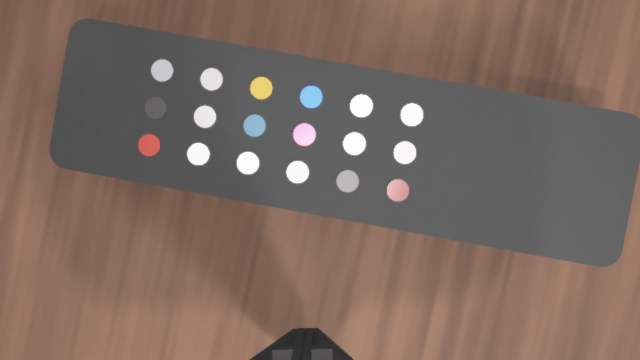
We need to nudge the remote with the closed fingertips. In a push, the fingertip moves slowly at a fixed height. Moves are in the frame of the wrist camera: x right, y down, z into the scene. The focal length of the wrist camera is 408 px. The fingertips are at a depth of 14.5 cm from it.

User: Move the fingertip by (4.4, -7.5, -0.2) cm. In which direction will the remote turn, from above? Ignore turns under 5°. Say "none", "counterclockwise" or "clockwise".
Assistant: counterclockwise
